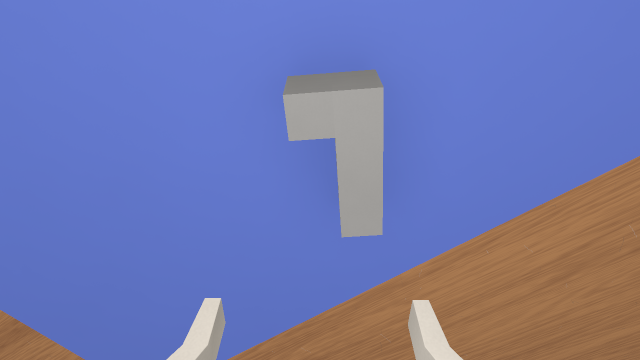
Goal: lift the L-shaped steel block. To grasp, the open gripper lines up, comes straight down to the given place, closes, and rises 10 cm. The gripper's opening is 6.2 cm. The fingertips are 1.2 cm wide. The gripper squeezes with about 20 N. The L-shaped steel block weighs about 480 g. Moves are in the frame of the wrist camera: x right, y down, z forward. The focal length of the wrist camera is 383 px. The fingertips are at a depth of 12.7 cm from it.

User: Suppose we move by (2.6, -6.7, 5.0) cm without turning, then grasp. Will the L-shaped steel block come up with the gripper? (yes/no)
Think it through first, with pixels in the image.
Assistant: Open fingertips: (306, 129) and (440, 131)
Their height above the table: 2.2 cm
Way in: a finger hits the L-shaped steel block at (306, 123).
Answer: no

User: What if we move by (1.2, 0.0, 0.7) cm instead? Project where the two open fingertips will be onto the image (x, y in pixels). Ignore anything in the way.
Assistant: (263, 304) and (440, 306)

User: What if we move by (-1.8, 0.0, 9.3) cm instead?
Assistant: (233, 255) and (341, 256)

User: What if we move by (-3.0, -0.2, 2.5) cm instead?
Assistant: (164, 283) and (320, 284)

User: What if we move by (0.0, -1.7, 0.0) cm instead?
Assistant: (223, 260) and (410, 262)

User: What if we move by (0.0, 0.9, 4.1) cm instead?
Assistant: (246, 299) and (388, 300)

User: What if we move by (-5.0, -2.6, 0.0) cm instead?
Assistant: (73, 233) and (260, 235)
